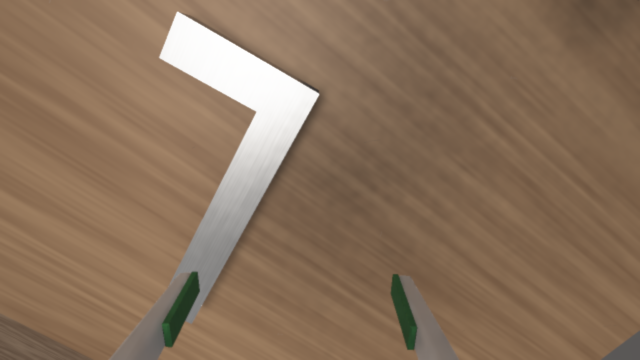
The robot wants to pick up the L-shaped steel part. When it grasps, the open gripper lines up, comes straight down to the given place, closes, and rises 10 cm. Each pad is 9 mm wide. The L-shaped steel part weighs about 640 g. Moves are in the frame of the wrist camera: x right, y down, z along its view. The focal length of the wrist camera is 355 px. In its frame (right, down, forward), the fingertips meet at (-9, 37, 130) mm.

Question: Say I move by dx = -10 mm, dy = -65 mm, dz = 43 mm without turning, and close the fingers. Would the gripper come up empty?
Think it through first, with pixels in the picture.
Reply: Open fingertips: (208, 121) and (352, 123)
Their height above the table: 21 mm
Way in: clear.
Between the pads: nothing. They close 3 mm short of it.
Answer: Yes.

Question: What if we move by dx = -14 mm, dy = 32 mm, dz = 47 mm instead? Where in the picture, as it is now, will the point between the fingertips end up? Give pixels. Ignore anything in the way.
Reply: (273, 320)

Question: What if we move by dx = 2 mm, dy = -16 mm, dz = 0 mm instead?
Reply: (301, 237)

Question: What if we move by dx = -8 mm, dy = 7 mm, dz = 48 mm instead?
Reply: (285, 268)

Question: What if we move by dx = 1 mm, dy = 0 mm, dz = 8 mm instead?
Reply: (299, 277)

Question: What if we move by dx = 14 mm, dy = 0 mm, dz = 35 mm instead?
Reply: (331, 260)

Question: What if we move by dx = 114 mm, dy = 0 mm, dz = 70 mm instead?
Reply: (507, 246)

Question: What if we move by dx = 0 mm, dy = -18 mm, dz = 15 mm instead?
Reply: (298, 227)
